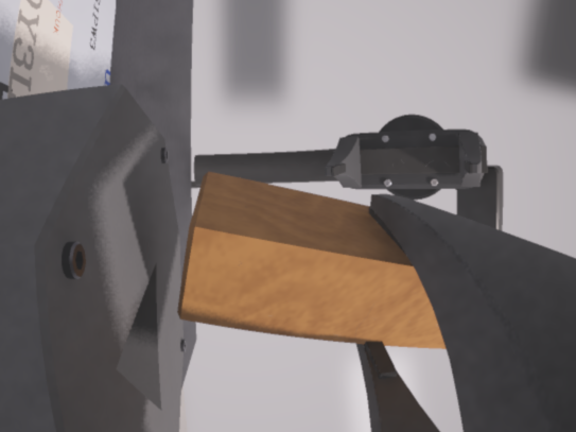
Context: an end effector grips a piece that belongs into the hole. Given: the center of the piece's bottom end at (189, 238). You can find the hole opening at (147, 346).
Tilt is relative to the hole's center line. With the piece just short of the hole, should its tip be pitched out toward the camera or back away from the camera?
Back away from the camera
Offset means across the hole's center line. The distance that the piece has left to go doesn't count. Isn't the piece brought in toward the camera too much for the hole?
Yes
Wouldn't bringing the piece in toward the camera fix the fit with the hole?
No
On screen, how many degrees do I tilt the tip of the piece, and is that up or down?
11°, down
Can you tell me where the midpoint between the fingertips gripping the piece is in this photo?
(369, 267)
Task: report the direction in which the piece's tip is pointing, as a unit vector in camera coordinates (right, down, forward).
[-0.97, -0.19, -0.11]
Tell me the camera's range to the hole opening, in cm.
9.1 cm
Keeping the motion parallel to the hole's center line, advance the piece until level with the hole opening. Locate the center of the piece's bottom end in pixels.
(140, 239)
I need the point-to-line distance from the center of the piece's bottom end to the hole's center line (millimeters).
25.4 mm
